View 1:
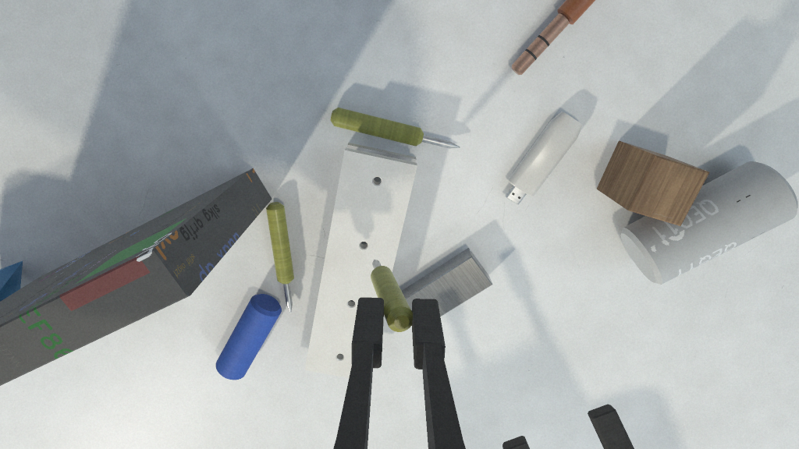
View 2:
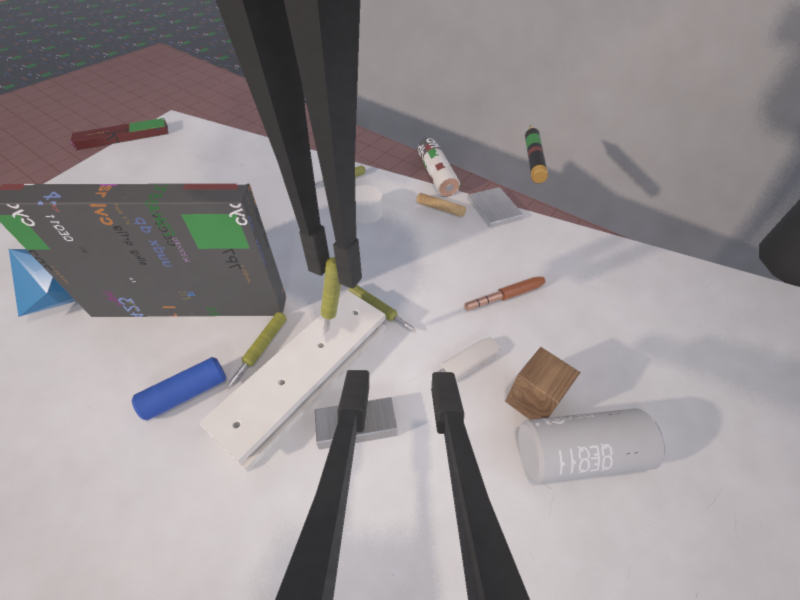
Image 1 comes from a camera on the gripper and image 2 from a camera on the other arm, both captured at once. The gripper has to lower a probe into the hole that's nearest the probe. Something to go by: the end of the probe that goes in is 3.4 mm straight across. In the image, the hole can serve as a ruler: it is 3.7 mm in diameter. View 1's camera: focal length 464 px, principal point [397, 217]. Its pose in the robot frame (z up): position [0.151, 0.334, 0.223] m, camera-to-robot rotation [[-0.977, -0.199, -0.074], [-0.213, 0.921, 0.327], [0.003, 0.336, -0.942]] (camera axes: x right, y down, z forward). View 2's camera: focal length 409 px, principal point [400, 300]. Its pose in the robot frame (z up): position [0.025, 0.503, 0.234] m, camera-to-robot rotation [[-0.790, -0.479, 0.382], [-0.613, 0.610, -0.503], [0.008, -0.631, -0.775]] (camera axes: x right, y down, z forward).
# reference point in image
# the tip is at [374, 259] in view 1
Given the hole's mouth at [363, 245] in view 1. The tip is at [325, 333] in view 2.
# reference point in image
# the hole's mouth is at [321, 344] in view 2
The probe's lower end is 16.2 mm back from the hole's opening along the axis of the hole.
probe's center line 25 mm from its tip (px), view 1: [383, 280]
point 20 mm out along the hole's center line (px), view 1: [360, 263]
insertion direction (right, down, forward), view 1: [0.00, -0.34, 0.94]
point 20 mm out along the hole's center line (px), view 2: [316, 326]
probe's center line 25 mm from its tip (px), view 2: [329, 307]
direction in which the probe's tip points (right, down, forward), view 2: [-0.22, 0.62, 0.75]
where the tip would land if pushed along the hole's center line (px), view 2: [329, 348]
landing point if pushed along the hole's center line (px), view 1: [375, 245]
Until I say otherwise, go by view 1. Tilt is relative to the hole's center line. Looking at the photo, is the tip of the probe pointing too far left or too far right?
It's pointing too far left.
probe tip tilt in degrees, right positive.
-10
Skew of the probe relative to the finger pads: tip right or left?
left
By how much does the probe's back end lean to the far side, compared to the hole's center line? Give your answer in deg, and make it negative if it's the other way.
-7
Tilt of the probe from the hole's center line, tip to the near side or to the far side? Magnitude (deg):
far side, 7°
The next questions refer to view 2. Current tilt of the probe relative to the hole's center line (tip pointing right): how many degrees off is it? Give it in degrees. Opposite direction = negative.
-12
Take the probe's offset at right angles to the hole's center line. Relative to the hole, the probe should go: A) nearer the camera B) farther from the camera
B
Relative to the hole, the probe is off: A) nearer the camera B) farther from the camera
A
